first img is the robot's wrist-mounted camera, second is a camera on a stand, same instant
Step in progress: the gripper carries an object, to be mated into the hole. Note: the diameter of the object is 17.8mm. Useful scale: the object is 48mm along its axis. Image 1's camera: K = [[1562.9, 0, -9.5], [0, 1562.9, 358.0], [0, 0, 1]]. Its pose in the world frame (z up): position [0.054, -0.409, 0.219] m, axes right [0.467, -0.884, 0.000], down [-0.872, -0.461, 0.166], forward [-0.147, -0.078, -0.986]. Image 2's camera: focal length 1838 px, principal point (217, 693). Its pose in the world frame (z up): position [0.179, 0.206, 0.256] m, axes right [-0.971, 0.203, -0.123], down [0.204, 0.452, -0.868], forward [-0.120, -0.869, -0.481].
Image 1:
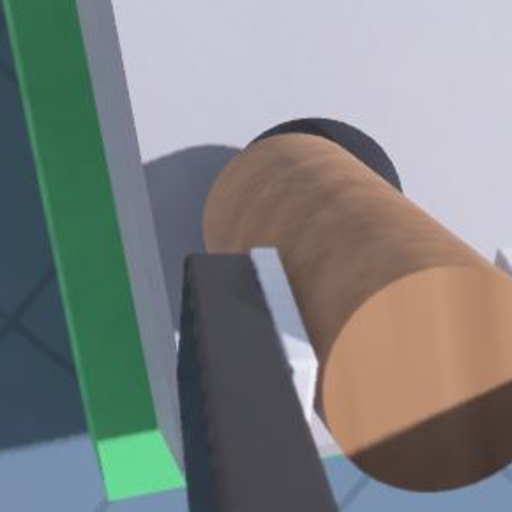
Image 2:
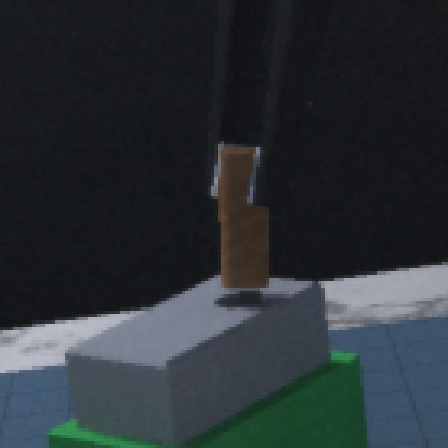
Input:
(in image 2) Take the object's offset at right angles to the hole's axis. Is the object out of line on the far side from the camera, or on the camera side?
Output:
On the camera side, 2.4 mm.

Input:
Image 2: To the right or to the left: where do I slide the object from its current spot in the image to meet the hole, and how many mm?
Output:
To the left, 2.3 mm

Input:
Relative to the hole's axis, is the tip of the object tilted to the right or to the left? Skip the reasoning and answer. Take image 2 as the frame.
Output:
left

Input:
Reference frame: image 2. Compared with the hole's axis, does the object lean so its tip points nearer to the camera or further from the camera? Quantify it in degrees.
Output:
nearer, 9 deg
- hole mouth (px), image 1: (310, 211)
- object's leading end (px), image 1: (288, 219)
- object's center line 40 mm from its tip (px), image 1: (410, 348)
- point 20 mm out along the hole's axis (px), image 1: (354, 227)
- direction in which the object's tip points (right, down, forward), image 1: [-0.06, -0.34, 0.94]
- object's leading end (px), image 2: (245, 286)
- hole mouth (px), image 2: (240, 299)
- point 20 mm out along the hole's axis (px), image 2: (234, 245)
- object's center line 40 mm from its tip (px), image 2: (243, 171)
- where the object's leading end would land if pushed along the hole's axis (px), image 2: (247, 300)
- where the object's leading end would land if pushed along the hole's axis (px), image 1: (279, 215)

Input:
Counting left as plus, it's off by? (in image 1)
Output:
3.3 mm

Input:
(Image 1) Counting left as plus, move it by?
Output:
-3.3 mm
